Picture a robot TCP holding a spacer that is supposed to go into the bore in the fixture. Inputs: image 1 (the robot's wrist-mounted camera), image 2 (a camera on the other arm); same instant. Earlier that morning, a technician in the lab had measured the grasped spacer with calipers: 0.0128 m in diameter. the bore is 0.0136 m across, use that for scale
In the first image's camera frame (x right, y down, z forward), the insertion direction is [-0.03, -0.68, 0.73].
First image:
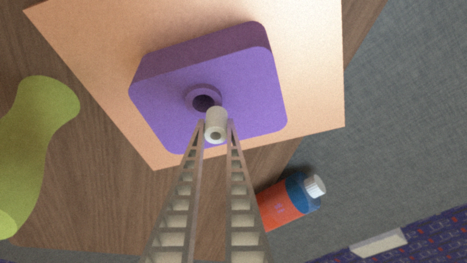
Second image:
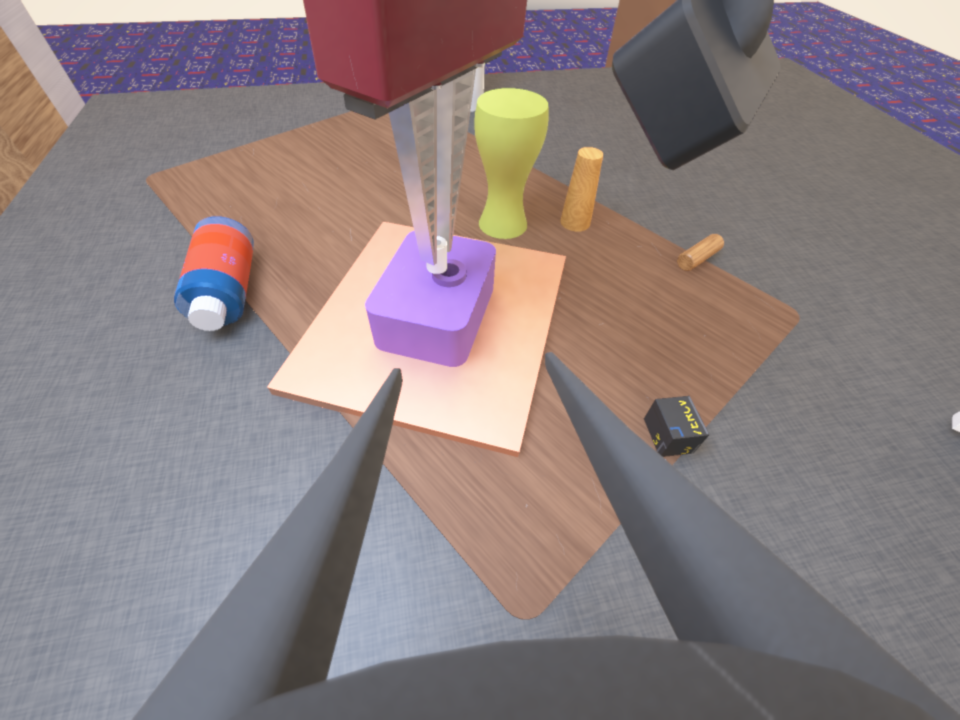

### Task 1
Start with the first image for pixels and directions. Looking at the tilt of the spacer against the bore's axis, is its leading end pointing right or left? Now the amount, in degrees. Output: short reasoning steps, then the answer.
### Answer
Leading end at (216, 114)
10 mm back along its center line: (216, 125)
If it were straight, that would be at (216, 125)
The difference has a component of 0.5 px left
At about 1.76 px/mm, that's 0.5 / 1.76 = 0.3 mm
Its back end leans asin(0.3 / 10) = 2° that way, so its leading end points right
=> right, 2°
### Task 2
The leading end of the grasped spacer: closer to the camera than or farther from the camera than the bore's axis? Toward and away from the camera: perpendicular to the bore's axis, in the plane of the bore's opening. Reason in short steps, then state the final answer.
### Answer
The first image: leading end at (216, 114), bore at (203, 103)
The second image: leading end at (436, 267), bore at (448, 269)
Let g be the gap along the axis, d the offset away from the first image's camera, and s the offset to the right in the first image
s ≈ 8.3 mm
In the first image it looks 5.7 mm out along the axis: 0.61 g + 0.79 d - 0.03 s = 5.7
In the second image it looks -7.6 mm across the axis (right is positive): -0.75 d - 0.66 s = -7.6
Solving: g = 6.1 mm, d = 2.8 mm
=> farther
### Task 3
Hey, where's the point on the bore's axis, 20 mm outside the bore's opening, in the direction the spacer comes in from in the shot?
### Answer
(201, 125)
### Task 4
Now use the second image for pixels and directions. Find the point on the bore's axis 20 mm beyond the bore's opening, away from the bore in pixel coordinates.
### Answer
(448, 244)
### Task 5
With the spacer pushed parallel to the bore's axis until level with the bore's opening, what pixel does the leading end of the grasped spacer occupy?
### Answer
(437, 274)
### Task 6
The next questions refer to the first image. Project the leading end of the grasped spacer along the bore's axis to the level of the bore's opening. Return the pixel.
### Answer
(217, 108)
